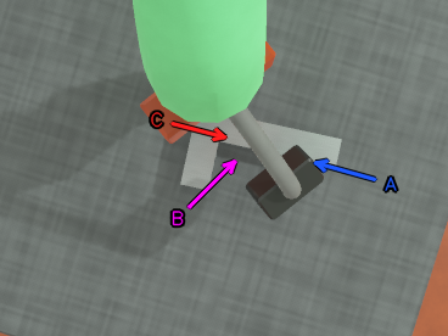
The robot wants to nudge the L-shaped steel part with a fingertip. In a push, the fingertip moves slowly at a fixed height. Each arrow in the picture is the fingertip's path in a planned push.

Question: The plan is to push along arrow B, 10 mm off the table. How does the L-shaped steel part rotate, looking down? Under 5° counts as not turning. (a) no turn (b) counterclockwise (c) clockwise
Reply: a
